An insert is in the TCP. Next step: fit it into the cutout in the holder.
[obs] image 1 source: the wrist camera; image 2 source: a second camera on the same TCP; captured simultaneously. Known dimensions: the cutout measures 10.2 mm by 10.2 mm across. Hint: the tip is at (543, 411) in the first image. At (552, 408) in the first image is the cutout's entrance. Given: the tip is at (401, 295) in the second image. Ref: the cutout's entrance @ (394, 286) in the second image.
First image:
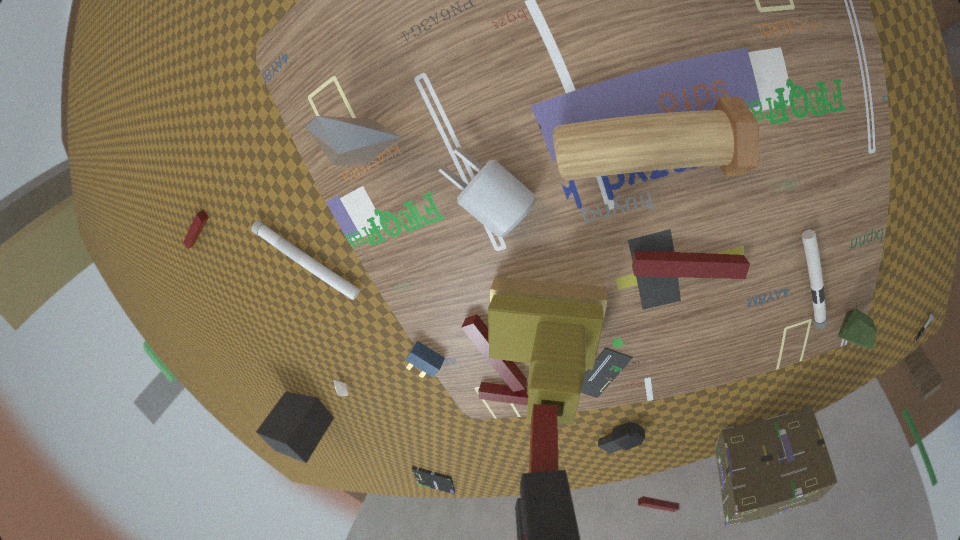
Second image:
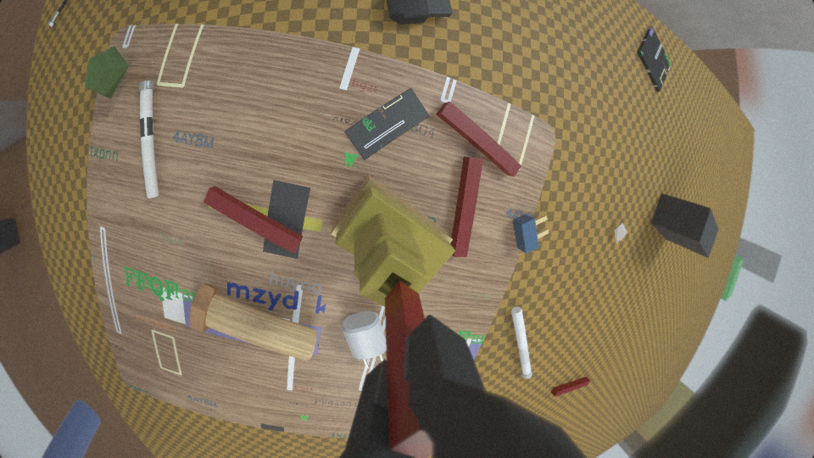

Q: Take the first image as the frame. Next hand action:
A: Swing the insert's back end 6.8 degrees left, pivoting on its tip. Move the insert 3.4 mm right and 0.6 mm away from the camera. Then guide it straight in.
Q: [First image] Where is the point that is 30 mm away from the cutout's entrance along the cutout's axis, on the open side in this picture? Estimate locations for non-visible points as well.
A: (543, 466)
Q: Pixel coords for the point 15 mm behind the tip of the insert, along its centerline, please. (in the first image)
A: (543, 440)
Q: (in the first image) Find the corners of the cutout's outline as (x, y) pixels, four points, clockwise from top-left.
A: (541, 399), (565, 401), (562, 416), (539, 414)
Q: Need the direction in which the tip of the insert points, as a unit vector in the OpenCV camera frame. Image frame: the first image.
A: [0.13, -0.46, 0.88]
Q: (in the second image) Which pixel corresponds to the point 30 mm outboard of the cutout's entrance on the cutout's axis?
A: (407, 335)
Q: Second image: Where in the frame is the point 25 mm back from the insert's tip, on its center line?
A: (406, 332)
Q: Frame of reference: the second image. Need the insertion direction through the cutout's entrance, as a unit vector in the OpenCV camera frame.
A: [-0.17, -0.36, 0.92]
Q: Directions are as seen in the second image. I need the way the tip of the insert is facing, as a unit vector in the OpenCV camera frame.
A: [-0.08, -0.29, 0.95]
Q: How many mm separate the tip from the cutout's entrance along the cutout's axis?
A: 3.1 mm
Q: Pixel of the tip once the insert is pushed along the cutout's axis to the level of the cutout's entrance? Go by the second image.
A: (400, 291)
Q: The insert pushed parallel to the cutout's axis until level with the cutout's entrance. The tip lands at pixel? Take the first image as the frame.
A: (544, 406)
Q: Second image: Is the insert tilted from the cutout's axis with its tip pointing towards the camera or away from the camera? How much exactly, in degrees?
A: 5.4 degrees away
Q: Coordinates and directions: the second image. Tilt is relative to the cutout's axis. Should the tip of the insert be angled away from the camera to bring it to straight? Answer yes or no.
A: no
